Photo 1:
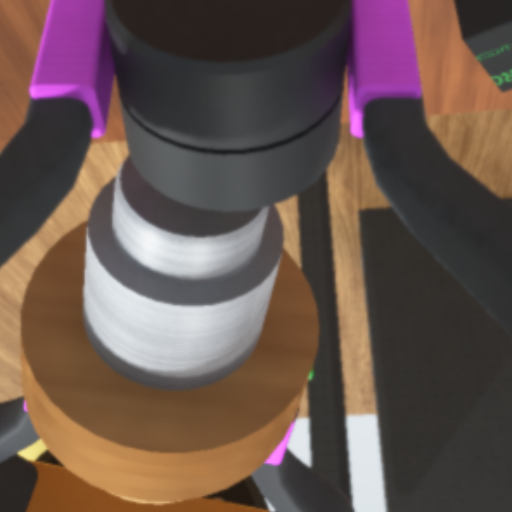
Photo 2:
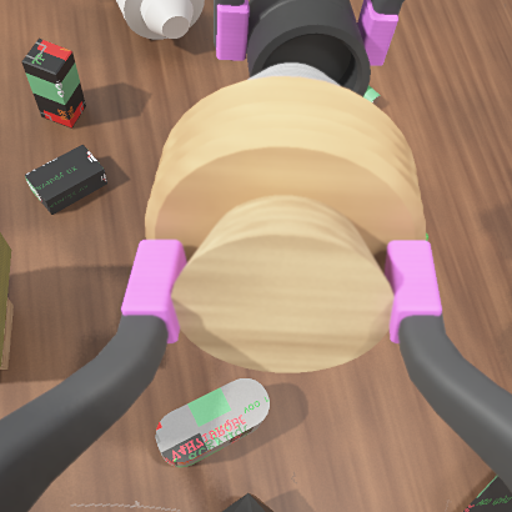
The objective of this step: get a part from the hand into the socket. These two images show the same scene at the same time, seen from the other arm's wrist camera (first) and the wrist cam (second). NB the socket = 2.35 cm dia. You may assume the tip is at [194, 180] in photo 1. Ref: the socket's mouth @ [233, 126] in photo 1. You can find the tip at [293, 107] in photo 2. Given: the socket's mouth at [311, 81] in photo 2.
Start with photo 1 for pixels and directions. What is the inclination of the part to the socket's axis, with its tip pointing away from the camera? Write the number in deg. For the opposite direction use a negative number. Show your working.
Tip at [194, 180]
50 mm back along its center line: [164, 375]
If it were straight, that would be at [209, 353]
The difference has a component of 20.1 px nearer to the camera
At about 5.01 px/mm, that's 20.1 / 5.01 = 4.0 mm
Its rear end leans asin(4.0 / 50) = 5° that way, so its tip points further from the camera
=> 5

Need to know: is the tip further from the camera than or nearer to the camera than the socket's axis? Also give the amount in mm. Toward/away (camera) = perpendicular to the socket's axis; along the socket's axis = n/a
nearer, 0.1 mm

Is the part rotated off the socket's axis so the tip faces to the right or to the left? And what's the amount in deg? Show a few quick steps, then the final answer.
Tip at [194, 180]
50 mm back along its center line: [164, 375]
If it were straight, that would be at [209, 353]
The difference has a component of 46.2 px to the left
At about 5.38 px/mm, that's 46.2 / 5.38 = 8.6 mm
Its rear end leans asin(8.6 / 50) = 10° that way, so its tip points to the right
=> right, 10 degrees
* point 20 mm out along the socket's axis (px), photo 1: [236, 216]
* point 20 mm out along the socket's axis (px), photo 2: [324, 137]
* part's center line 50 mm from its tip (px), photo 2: [286, 267]
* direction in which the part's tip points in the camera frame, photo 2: [-0.01, -0.76, 0.65]
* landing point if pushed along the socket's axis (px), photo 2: [287, 78]
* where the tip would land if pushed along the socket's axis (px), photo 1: [190, 129]

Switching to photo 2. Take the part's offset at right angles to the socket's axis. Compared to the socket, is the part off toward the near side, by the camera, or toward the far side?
Toward the near side, 2.4 mm.

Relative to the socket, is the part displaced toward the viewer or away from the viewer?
Toward the viewer
